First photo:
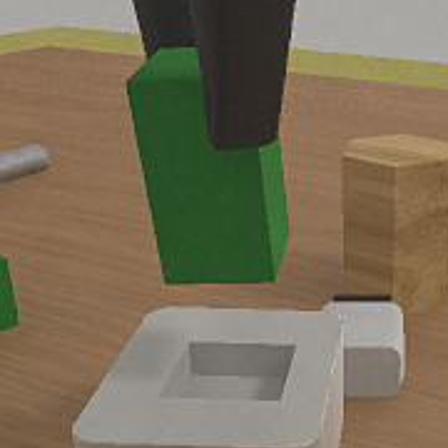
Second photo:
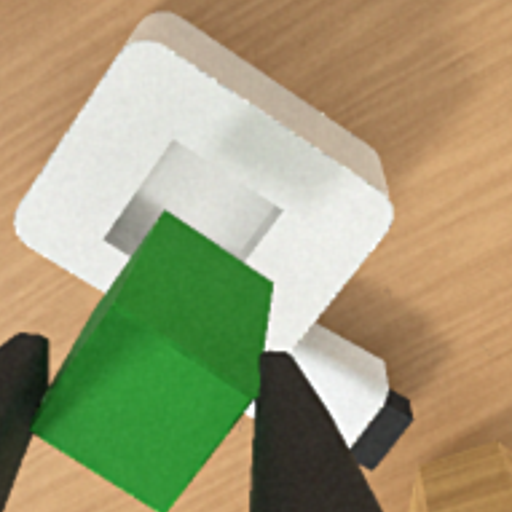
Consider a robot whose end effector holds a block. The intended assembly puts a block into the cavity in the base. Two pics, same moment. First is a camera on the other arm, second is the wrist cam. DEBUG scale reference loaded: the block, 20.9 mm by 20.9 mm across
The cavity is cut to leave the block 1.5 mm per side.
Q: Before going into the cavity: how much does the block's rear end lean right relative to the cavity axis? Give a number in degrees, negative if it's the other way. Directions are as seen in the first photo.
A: -4

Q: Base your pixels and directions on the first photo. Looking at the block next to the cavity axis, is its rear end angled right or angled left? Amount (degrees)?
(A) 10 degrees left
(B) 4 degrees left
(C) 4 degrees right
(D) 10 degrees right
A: B

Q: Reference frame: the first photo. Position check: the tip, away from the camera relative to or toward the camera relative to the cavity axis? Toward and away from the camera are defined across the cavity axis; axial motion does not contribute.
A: away

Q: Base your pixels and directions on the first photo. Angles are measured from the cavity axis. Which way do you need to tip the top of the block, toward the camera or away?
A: away

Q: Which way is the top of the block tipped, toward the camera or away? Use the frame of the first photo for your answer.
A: toward

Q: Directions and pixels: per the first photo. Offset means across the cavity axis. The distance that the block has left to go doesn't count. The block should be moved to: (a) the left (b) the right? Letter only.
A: a

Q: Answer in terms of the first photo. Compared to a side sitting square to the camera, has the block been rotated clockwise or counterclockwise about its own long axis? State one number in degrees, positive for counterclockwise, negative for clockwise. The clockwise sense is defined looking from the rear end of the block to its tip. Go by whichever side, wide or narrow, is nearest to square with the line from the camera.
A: -15

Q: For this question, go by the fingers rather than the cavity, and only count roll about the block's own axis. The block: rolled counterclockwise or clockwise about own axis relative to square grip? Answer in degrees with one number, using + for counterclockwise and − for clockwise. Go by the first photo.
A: -30

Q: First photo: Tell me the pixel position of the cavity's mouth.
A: (231, 369)

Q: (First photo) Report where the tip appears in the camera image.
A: (230, 260)

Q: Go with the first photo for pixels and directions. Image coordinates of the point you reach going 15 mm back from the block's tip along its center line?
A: (220, 189)

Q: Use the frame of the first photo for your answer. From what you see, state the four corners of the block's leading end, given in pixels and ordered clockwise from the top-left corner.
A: (192, 239), (287, 237), (272, 282), (169, 284)

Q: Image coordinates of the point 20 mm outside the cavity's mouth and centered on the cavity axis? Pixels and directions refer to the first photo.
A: (225, 281)

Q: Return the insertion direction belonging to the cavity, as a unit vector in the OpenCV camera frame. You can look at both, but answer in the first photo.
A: [-0.02, 0.90, 0.44]

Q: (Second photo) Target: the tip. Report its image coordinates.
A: (183, 294)

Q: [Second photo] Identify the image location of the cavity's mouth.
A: (192, 225)

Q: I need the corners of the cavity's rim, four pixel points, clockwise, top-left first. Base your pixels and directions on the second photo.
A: (173, 138), (284, 210), (210, 306), (102, 239)

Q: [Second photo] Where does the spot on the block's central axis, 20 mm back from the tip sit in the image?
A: (164, 348)

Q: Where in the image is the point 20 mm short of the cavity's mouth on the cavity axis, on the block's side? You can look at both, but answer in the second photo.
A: (182, 273)

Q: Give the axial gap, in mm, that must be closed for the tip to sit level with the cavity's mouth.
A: 23.9 mm

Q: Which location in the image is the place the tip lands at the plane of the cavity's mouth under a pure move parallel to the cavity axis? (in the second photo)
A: (196, 234)

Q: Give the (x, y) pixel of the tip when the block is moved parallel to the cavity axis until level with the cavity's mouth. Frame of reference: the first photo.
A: (238, 366)

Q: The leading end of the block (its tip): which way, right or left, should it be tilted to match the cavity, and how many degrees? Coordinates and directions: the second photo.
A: Left, 4°

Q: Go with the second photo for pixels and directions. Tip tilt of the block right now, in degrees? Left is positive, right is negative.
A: -4°

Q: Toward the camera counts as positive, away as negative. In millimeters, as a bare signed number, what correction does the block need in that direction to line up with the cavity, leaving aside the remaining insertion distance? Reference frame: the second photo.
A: 1.6
